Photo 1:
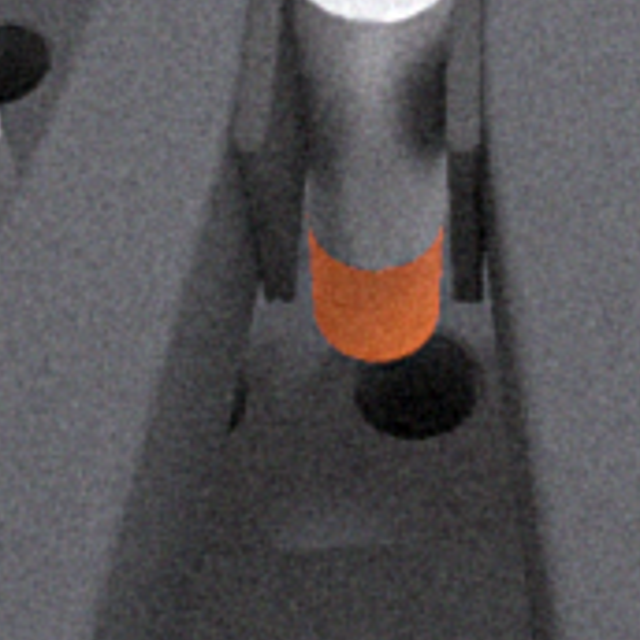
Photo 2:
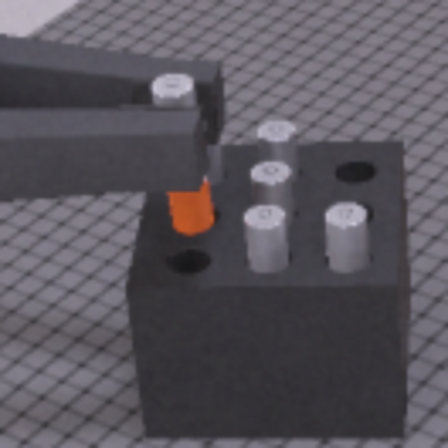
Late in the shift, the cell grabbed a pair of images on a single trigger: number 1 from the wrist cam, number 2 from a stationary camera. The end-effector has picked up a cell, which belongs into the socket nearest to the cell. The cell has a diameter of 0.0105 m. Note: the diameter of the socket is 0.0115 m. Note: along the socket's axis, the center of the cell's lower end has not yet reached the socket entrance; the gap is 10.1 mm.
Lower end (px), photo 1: (376, 309)
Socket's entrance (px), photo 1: (415, 381)
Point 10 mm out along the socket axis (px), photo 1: (411, 323)
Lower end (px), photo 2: (193, 222)
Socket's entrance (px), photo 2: (190, 260)
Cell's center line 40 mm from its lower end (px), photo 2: (174, 96)
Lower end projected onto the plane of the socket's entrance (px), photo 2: (197, 254)
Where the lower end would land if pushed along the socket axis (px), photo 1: (381, 368)
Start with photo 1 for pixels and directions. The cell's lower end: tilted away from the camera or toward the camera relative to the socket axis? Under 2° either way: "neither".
neither
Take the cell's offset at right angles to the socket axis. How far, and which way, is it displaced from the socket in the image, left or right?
2.9 mm left
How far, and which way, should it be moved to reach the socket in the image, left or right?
2.9 mm right
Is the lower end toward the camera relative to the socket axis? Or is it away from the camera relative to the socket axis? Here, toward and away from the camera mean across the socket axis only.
Away
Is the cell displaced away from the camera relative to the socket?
Yes
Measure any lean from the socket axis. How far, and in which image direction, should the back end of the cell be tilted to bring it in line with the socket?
2.4° to the left
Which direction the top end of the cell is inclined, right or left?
It is inclined to the right.
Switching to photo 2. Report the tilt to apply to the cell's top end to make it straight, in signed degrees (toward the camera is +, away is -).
-2.1°
